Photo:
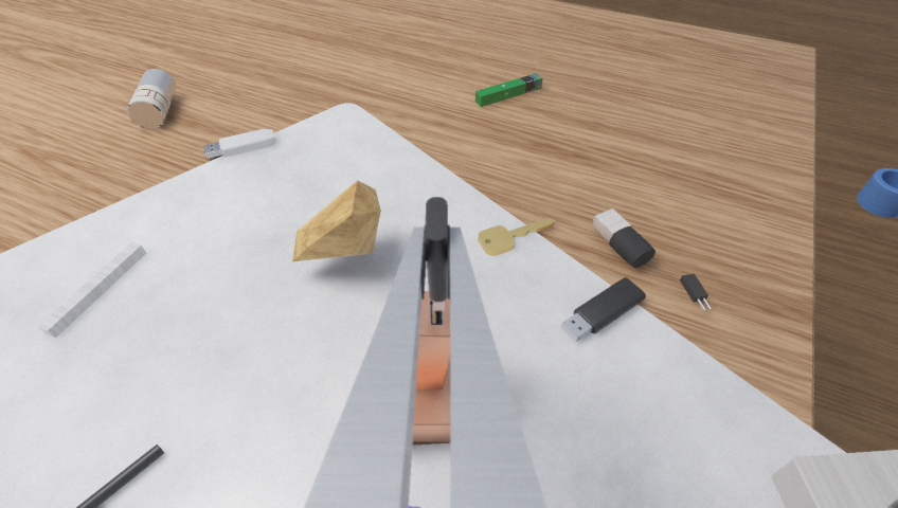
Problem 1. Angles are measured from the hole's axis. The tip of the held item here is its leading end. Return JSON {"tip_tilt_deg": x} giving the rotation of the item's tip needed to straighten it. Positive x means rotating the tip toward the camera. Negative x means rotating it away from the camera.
{"tip_tilt_deg": 10}
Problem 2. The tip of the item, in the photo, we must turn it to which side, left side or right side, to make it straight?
left
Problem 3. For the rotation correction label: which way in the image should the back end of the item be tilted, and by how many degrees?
Right, 6°
